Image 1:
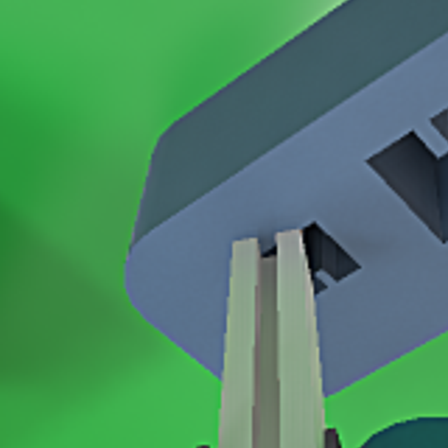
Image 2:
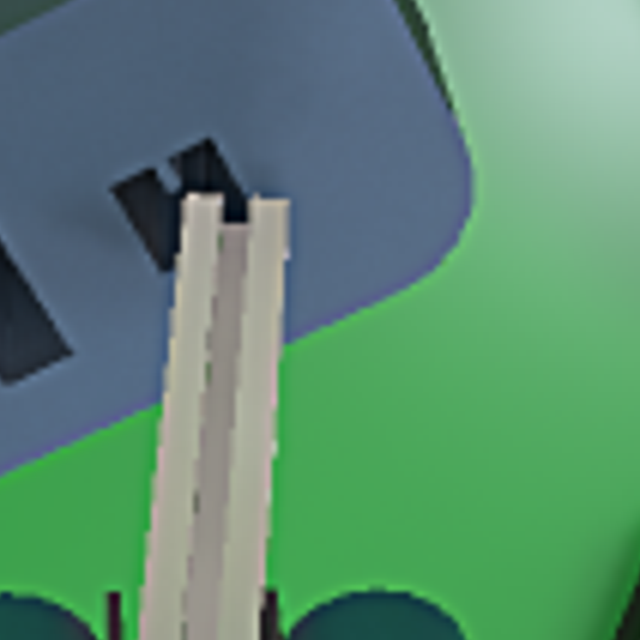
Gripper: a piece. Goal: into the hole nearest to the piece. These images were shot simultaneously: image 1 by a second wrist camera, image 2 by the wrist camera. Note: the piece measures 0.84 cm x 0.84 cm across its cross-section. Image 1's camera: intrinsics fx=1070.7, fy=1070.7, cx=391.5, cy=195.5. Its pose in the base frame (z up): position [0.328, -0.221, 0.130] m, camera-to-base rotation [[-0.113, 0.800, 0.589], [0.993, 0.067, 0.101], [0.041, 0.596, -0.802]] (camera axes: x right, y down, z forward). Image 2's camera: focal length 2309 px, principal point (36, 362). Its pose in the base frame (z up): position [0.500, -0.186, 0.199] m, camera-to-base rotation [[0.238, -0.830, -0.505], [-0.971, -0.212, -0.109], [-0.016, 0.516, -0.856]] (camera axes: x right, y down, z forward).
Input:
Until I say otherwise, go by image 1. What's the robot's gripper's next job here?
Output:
Swing the piece's back end 2.4° left and 15.8° away from the camera, pivoting on its tip. Twist it 28.0° counterclockwise, as seen from its back end. Shift the piece 4 mm right and 1 mm away from the camera. Then slide it straight in.
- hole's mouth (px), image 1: (309, 262)
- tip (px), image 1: (273, 265)
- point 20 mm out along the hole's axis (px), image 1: (305, 377)
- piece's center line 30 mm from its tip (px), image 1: (275, 391)
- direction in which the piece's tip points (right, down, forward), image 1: [-0.11, -0.36, 0.93]
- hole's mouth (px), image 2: (186, 207)
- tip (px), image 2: (236, 234)
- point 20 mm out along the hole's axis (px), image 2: (196, 326)
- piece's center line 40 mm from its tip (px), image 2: (204, 609)
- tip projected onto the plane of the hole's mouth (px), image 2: (234, 225)
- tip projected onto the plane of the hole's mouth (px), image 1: (274, 257)
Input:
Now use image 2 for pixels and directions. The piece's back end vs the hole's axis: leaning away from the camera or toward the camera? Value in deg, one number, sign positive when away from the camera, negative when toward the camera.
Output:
14.0
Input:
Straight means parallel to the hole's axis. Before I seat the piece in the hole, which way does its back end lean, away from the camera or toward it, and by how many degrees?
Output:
Away from the camera, by 14.0 degrees.
